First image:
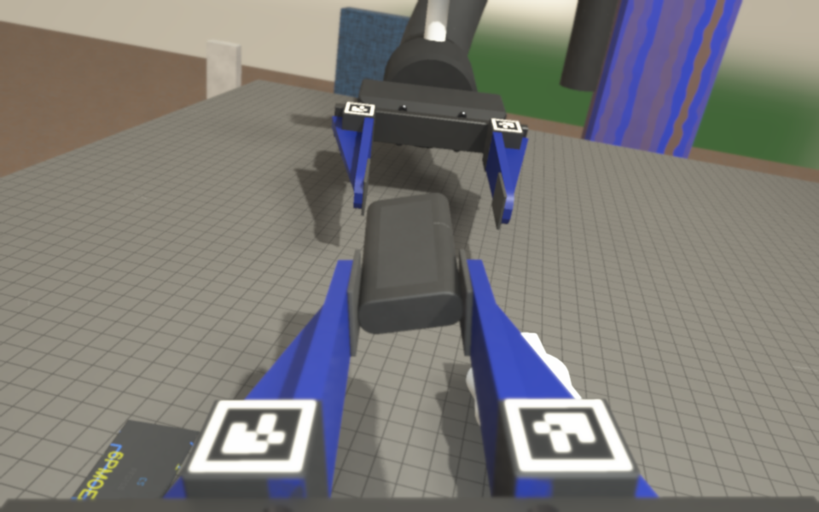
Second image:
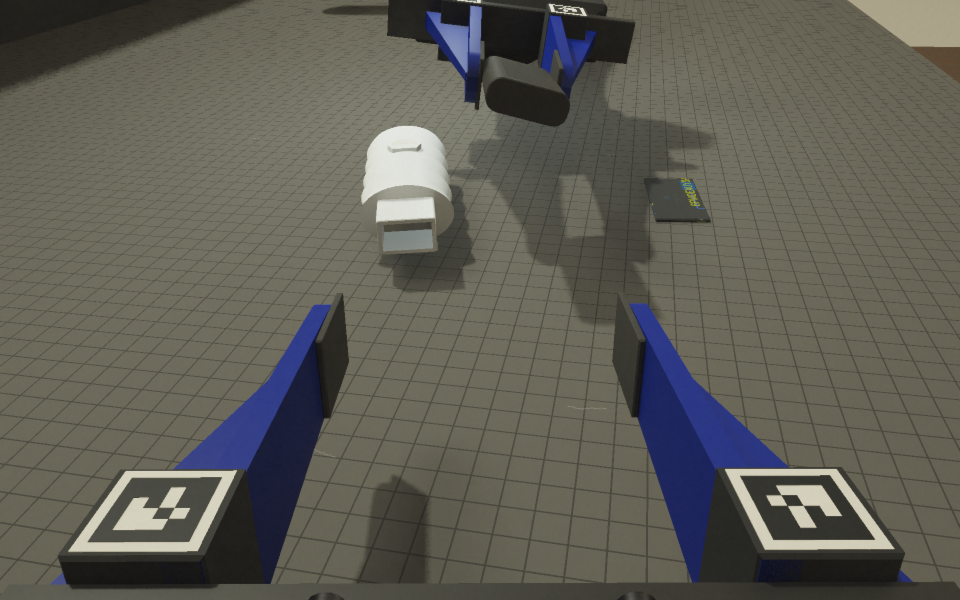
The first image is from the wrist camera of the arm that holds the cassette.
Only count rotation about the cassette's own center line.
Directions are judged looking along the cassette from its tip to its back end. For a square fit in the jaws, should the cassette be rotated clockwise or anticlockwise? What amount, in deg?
anticlockwise, 8.1 deg

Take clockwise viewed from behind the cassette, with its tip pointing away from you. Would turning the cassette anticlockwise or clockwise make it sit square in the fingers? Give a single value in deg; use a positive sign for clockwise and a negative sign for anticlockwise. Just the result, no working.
8.1

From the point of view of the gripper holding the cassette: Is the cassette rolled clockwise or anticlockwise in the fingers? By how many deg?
anticlockwise, 8.1 deg
